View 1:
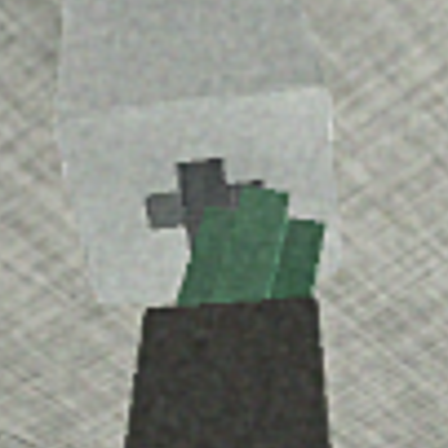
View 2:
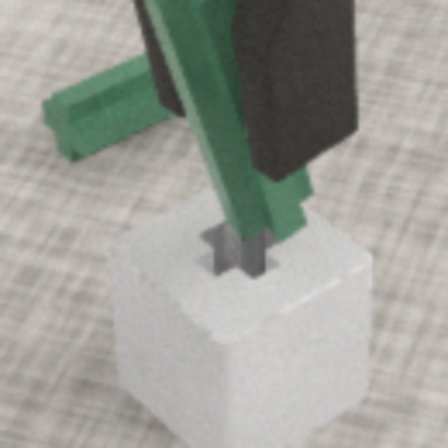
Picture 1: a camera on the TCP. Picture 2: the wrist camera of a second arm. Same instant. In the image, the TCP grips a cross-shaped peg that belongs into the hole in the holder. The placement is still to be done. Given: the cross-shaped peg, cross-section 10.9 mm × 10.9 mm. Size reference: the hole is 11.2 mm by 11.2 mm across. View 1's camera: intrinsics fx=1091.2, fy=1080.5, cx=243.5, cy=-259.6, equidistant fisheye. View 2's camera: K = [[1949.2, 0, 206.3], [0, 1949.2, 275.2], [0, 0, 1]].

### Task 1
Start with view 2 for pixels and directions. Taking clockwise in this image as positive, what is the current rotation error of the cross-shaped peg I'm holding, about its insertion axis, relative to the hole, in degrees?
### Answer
+6.9°
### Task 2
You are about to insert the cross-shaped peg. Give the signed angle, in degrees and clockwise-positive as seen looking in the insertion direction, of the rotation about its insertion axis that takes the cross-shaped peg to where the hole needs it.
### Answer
-6.9°
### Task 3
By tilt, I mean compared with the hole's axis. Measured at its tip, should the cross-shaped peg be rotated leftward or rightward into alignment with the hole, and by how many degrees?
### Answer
Leftward, 10.9°
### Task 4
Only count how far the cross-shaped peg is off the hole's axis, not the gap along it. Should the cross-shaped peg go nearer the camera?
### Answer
Yes
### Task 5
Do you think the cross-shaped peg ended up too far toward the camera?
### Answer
No
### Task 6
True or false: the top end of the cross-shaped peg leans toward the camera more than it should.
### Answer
True
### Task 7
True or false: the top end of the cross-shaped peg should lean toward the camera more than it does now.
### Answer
False
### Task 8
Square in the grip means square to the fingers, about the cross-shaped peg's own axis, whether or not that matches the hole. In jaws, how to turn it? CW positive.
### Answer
-8.5°
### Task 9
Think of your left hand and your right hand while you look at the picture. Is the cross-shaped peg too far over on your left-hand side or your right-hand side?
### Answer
It's too far over on the right-hand side.
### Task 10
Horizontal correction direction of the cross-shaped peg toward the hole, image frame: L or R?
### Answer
L
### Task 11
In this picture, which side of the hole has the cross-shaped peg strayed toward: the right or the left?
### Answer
It has strayed toward the right.
